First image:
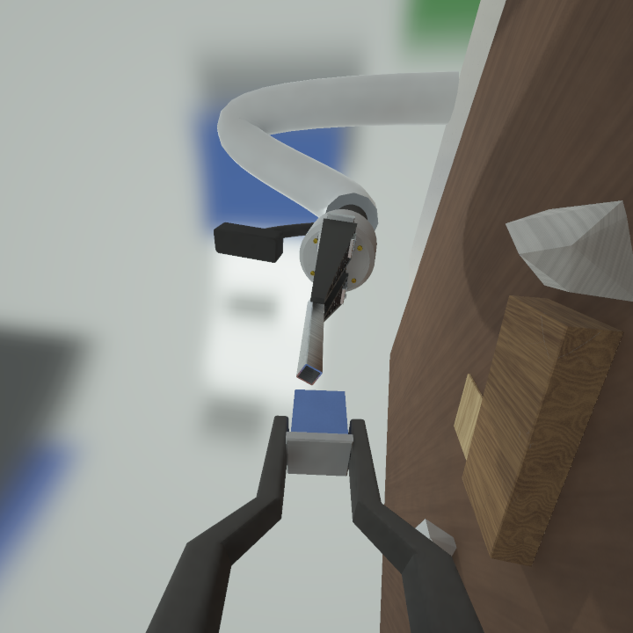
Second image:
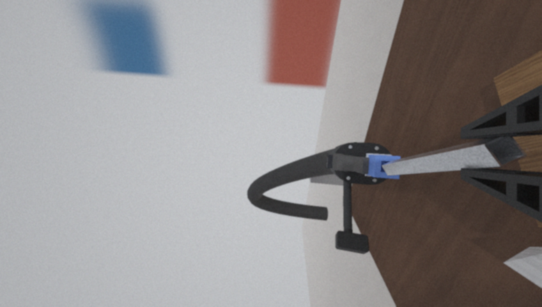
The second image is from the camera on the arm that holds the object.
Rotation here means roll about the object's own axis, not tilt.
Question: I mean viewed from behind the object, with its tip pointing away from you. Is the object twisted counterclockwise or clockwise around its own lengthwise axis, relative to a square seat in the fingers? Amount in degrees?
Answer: 27 degrees counterclockwise
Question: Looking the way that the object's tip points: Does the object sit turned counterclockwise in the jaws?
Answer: yes
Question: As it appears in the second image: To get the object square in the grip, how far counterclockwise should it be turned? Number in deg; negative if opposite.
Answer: -27
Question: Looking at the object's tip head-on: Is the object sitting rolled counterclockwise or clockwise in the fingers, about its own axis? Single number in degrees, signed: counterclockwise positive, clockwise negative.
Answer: -27
